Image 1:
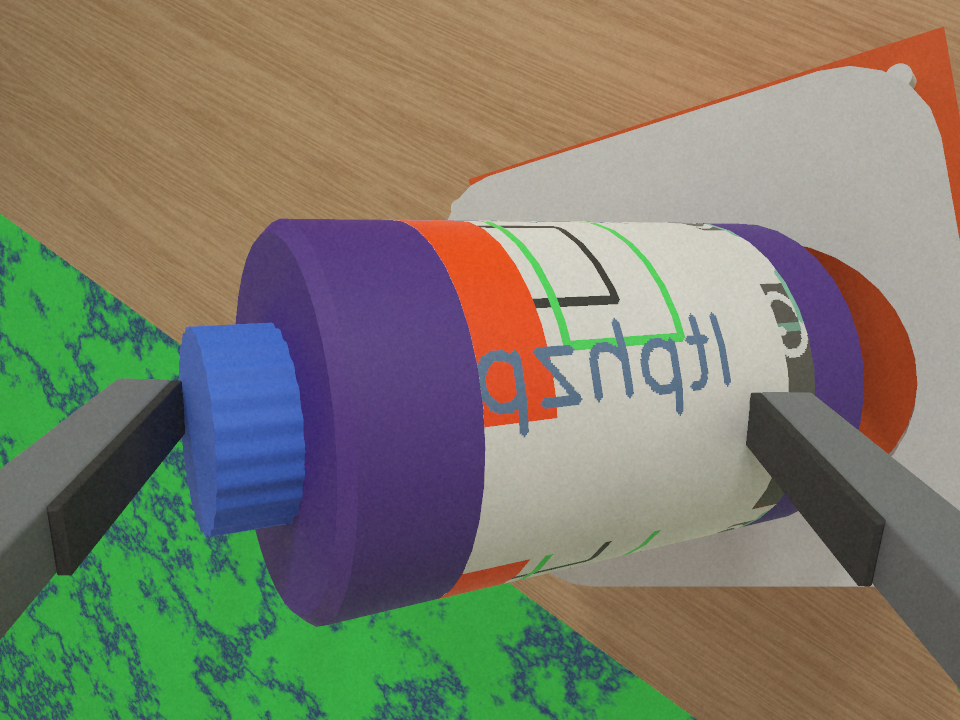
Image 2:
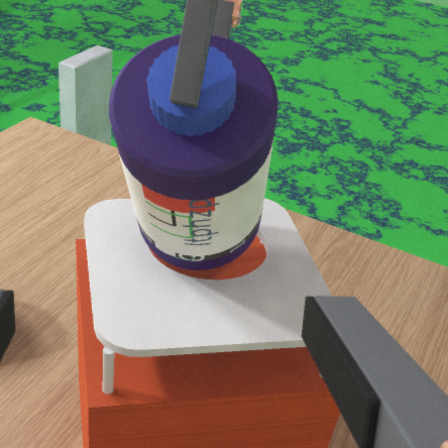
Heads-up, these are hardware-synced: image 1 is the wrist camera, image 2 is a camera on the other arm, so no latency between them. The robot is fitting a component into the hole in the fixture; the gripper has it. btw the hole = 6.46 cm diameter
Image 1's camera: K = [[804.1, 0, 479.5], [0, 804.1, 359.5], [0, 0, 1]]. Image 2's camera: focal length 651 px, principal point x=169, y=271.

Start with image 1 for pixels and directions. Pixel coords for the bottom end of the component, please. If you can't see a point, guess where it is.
x=739, y=372
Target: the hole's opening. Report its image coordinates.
x=761, y=379
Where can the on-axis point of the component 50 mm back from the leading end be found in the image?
x=544, y=393
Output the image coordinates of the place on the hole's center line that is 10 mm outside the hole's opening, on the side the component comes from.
x=752, y=390
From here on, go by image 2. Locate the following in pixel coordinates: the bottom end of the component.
x=199, y=214
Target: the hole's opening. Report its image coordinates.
x=207, y=241
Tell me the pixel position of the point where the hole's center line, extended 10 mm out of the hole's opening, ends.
x=209, y=225
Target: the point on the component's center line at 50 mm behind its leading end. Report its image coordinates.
x=196, y=166
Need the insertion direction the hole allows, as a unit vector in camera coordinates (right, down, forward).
[-0.07, 0.78, 0.62]
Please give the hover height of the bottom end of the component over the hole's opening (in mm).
17.7 mm
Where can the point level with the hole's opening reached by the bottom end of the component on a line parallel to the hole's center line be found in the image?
x=195, y=241
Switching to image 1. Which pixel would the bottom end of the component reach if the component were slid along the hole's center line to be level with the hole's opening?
x=755, y=353
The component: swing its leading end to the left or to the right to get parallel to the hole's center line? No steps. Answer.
left
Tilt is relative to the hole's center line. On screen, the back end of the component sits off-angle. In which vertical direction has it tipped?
Up
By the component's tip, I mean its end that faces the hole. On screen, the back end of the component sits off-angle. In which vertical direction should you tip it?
Down
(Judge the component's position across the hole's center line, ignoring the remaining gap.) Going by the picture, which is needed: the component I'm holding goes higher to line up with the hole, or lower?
lower
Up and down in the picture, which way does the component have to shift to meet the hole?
Down
